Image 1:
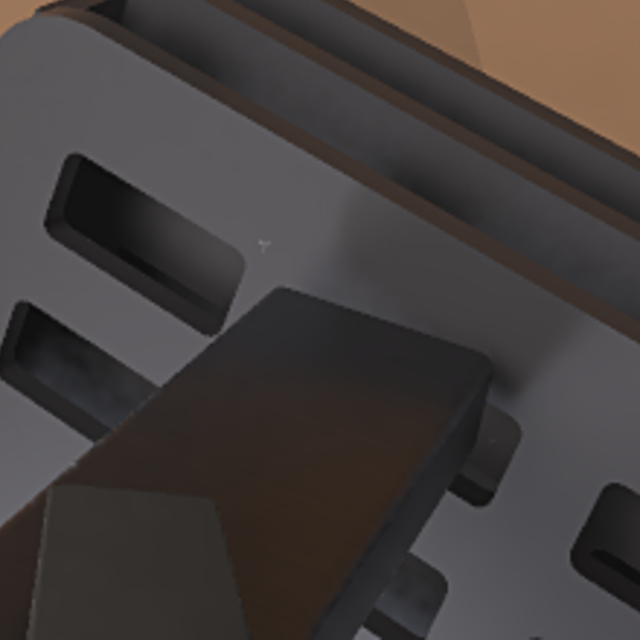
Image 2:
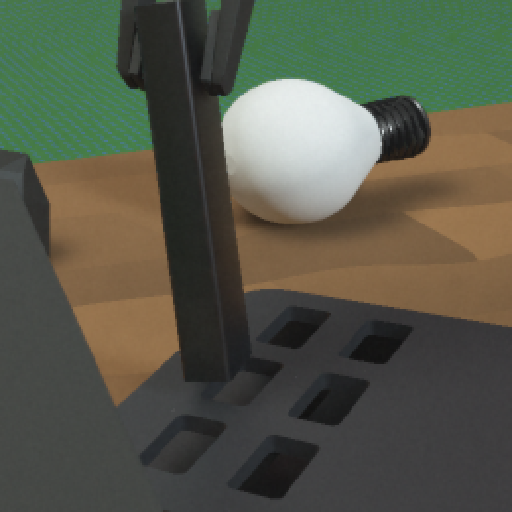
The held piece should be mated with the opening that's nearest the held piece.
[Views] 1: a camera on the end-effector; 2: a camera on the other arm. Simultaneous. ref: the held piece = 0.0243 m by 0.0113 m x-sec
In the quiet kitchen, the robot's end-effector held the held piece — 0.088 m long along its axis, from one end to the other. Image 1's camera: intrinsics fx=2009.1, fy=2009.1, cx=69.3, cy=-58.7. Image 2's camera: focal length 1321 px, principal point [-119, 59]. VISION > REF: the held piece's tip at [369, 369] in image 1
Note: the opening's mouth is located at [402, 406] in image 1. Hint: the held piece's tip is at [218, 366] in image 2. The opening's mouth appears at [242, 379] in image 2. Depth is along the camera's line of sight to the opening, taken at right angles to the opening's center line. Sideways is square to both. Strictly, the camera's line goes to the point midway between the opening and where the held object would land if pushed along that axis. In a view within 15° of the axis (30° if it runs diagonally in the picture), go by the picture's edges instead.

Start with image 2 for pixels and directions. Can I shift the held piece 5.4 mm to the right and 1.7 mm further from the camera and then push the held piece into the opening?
Not yet. Tilt the held piece's tail end 5° to the right and 9° nearer to the camera, pivoting on its leading end. Twist it 11° clockwise, as seen from its tail end. Then make that move, and slide it straight in.

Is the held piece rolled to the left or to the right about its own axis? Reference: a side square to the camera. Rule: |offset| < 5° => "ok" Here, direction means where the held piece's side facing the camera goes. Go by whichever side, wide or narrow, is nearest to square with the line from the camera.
left
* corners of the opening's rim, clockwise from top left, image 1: [321, 300], [527, 426], [485, 514], [285, 387]
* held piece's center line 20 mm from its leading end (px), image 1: [314, 433]
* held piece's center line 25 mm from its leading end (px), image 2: [204, 262]
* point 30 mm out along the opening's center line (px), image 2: [238, 261]
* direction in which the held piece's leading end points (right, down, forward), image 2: [0.14, 0.99, 0.03]
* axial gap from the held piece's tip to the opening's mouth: 4.2 mm
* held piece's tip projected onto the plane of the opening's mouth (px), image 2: [219, 382]
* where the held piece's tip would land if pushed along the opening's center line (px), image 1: [386, 355]

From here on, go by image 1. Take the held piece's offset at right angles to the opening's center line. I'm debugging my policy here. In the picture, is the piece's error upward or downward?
Upward

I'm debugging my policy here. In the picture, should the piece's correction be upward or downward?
Downward
